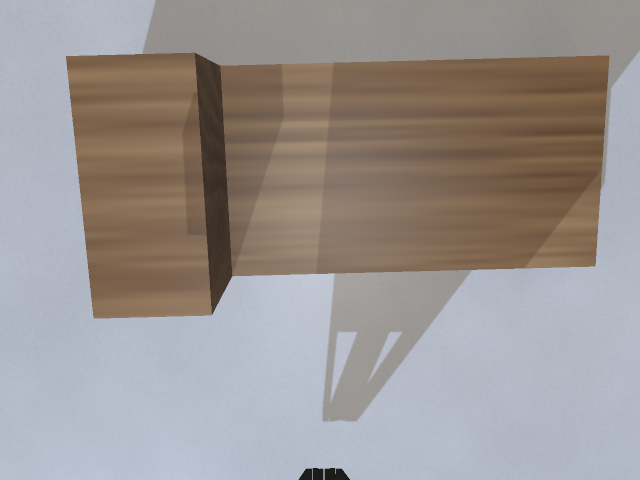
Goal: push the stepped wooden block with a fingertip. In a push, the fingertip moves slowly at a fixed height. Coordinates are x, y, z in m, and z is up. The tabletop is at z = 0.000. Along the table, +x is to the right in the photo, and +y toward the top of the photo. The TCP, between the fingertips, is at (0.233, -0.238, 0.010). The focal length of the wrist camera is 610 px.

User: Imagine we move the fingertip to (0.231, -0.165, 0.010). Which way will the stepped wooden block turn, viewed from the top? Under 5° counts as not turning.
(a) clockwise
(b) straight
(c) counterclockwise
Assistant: b
